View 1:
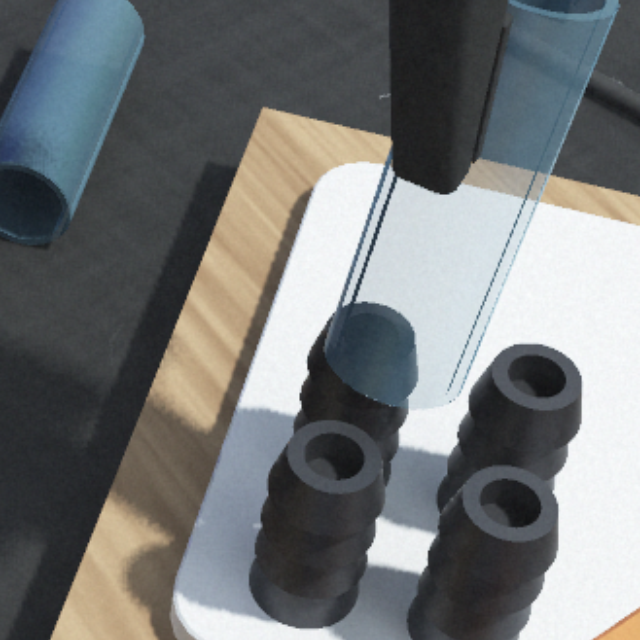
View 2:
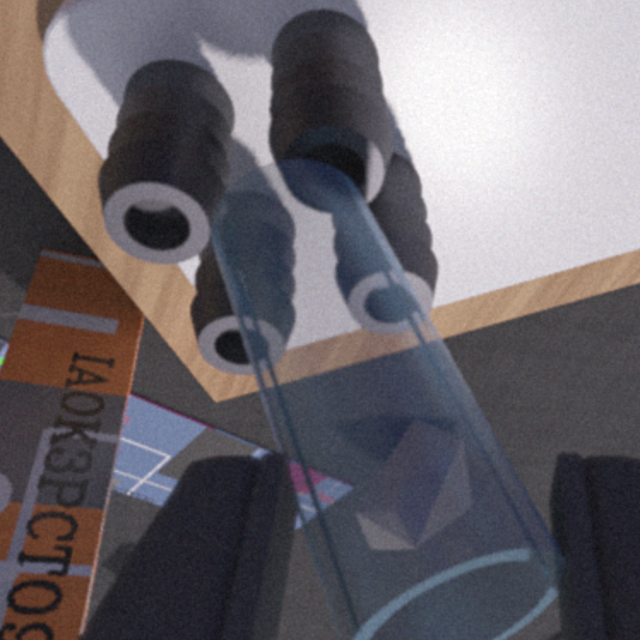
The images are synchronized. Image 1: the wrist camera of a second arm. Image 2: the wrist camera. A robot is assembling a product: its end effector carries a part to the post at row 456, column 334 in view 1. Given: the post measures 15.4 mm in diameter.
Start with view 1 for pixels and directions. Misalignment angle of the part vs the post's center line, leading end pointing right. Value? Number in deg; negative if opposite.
-5
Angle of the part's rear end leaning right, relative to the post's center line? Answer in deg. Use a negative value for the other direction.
5
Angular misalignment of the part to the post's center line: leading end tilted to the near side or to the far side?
Near side
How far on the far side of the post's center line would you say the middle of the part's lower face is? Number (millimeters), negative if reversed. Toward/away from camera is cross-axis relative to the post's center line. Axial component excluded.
15
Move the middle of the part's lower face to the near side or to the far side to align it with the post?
Near side
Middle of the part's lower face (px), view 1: (393, 366)
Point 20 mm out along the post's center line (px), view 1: (360, 347)
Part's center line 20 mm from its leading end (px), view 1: (441, 235)
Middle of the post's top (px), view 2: (157, 225)
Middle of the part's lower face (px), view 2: (291, 227)
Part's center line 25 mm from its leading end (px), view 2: (353, 370)
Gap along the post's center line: 2 mm
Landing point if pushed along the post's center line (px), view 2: (291, 215)
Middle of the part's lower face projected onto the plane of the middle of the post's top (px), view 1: (389, 378)
